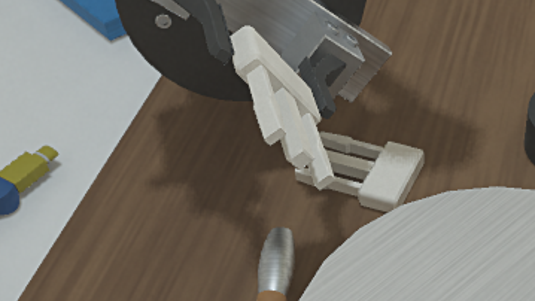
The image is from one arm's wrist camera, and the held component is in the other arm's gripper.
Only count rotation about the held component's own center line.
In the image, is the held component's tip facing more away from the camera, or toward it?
toward

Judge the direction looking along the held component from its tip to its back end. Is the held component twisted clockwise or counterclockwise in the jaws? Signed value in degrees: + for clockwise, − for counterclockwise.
16
